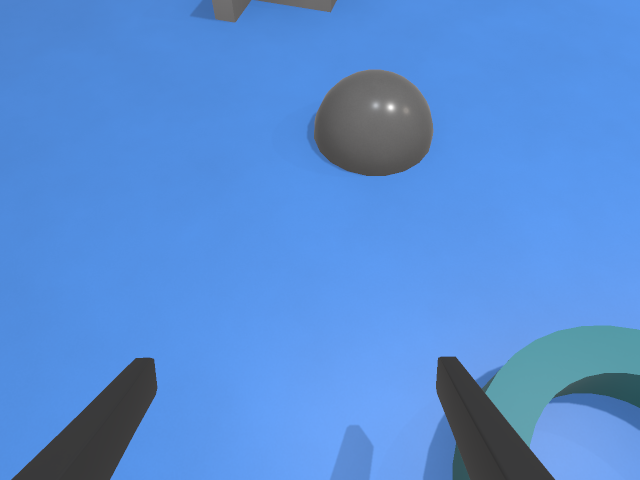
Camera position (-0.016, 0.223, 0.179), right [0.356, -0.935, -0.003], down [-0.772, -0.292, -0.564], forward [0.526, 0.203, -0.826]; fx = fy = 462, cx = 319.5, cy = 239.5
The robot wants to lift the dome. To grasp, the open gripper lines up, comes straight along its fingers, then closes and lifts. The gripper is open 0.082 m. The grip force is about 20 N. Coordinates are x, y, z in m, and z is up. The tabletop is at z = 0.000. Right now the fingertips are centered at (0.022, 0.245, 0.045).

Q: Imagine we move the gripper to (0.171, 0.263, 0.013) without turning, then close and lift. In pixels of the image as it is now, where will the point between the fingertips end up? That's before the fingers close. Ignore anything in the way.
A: (376, 121)

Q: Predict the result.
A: It's held firmly, and lifts cleanly.

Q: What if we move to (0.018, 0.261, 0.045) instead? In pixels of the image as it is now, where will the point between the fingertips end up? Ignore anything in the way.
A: (240, 368)

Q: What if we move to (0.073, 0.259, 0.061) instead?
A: (315, 199)

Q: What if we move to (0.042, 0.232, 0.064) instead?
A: (366, 303)

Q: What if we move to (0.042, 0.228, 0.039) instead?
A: (370, 341)

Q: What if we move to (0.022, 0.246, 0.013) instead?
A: (299, 402)
